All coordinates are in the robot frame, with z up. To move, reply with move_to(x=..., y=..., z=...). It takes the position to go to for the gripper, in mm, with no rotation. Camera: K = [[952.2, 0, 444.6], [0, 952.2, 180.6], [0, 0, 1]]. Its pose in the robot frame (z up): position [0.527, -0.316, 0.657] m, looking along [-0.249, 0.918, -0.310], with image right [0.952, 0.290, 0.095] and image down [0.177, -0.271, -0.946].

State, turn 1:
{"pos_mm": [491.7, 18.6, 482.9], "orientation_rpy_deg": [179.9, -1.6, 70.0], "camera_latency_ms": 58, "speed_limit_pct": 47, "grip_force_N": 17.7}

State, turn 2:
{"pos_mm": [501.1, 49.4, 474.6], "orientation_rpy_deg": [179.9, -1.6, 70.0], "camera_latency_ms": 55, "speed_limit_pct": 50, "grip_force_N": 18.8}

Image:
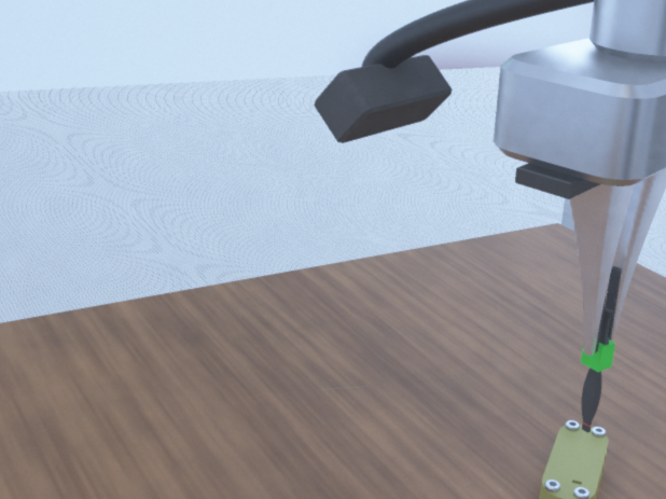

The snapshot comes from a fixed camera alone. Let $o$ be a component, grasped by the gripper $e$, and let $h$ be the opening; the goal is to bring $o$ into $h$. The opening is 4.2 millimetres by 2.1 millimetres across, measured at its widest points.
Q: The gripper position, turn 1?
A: [491.7, 18.6, 482.9]
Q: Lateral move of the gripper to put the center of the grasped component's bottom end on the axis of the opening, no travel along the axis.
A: move_to(x=501.0, y=48.2, z=474.6)
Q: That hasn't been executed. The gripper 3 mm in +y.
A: move_to(x=501.1, y=52.4, z=474.6)
